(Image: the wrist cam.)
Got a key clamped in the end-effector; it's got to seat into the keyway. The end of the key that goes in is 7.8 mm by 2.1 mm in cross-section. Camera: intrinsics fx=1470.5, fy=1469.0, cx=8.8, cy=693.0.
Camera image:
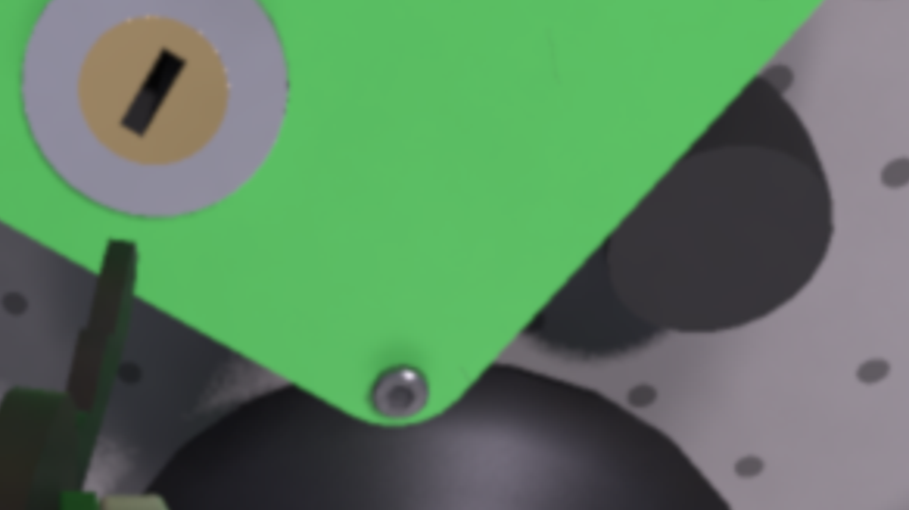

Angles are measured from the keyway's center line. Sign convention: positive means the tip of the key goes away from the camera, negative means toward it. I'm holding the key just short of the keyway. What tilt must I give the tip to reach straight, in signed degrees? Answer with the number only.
-3.2
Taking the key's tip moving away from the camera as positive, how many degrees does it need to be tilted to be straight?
-3.2°
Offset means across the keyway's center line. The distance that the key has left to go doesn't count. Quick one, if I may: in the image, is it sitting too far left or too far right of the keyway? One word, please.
right
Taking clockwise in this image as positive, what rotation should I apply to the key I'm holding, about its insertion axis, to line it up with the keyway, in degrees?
+25.0°
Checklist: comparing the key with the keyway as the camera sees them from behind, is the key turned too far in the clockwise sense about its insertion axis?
No
